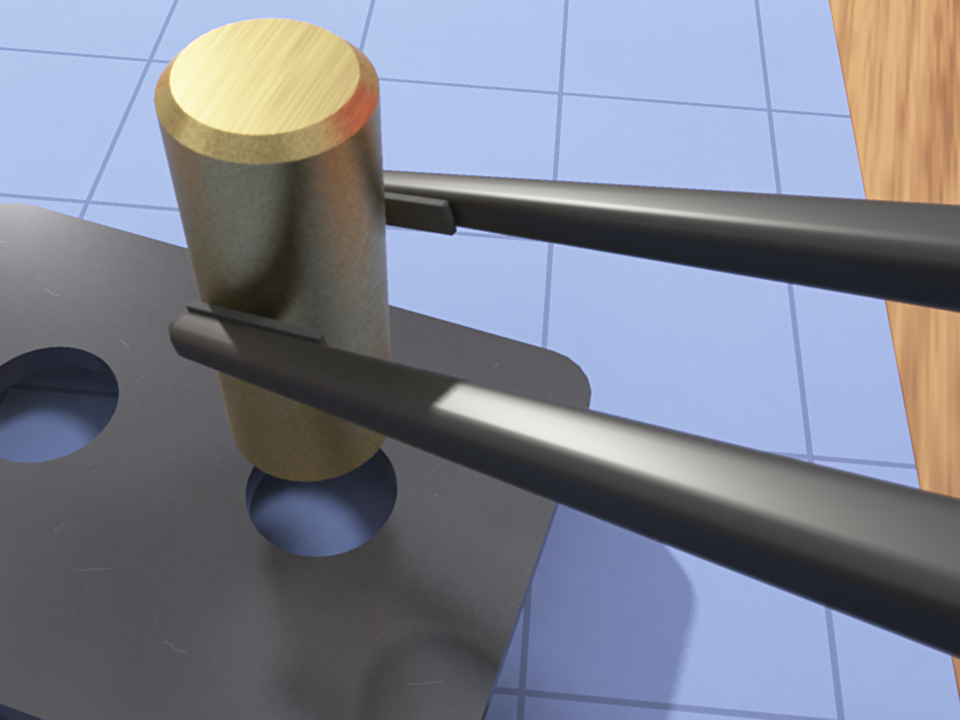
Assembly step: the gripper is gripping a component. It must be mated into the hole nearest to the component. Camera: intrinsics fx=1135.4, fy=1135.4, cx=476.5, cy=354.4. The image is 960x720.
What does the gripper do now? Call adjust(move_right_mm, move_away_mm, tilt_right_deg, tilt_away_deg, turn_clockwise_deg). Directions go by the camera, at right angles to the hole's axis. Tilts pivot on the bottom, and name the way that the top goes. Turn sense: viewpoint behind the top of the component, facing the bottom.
adjust(-0.1, 0.0, 0, 0, 0)
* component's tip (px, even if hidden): (312, 420)
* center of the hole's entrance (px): (321, 489)
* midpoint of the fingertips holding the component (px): (261, 255)
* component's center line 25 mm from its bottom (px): (297, 305)
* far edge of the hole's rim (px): (313, 428)
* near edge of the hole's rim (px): (331, 555)
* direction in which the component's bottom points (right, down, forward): [-0.03, 0.63, 0.78]
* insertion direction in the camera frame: [-0.03, 0.63, 0.78]
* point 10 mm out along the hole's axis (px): (316, 453)
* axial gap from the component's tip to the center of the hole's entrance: 18 mm
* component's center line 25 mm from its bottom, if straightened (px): (296, 305)
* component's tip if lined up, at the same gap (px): (312, 420)
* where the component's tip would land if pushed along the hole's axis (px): (322, 489)
